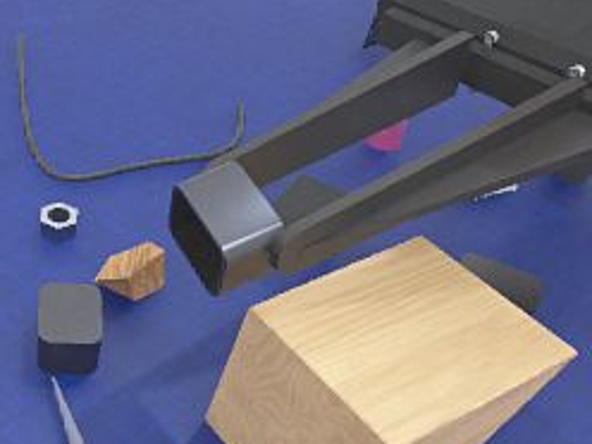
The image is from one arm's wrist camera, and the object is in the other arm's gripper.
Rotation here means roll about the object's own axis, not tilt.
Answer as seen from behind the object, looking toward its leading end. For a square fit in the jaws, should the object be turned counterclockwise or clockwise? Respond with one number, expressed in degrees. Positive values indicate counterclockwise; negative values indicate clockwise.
-16
